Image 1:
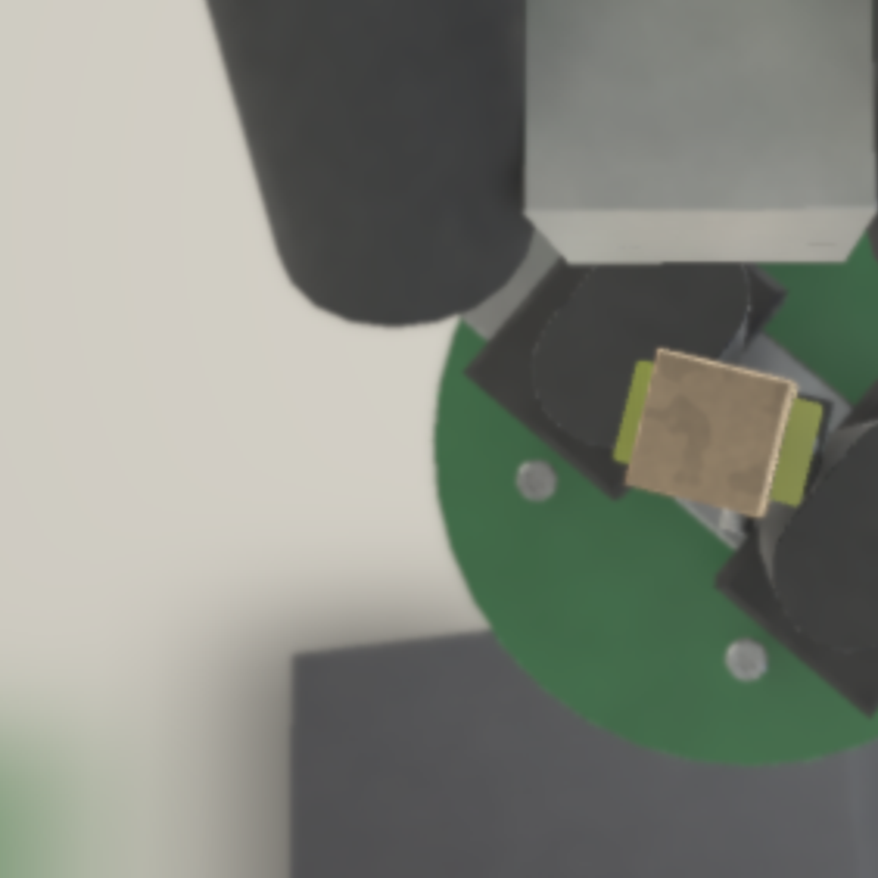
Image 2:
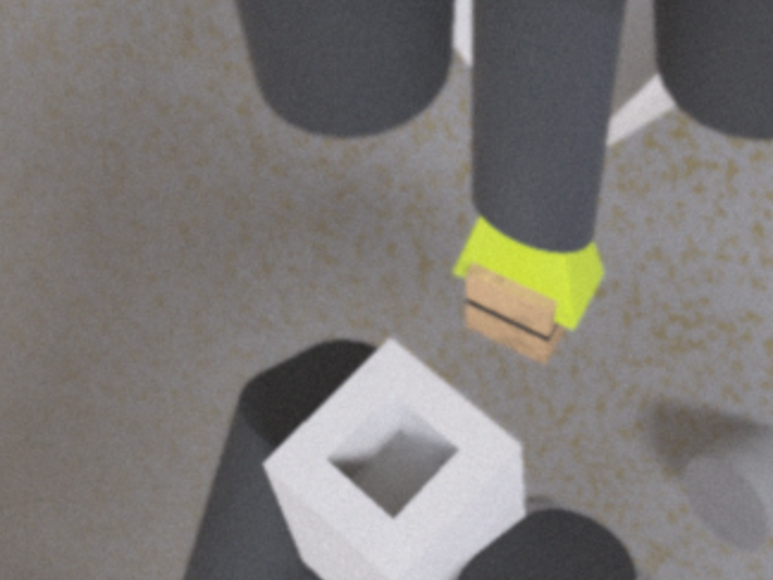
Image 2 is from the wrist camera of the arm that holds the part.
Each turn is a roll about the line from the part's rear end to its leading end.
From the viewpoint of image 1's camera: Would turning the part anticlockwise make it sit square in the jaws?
No
